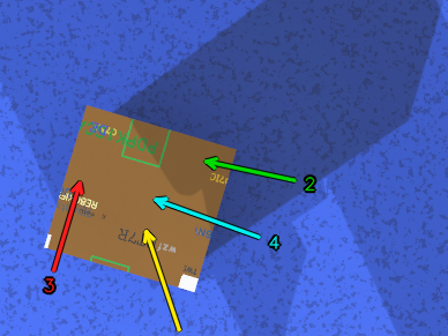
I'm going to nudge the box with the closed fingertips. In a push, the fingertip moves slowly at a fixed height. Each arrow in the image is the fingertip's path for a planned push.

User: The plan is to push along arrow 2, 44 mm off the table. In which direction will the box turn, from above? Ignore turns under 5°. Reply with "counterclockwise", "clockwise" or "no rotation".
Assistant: counterclockwise
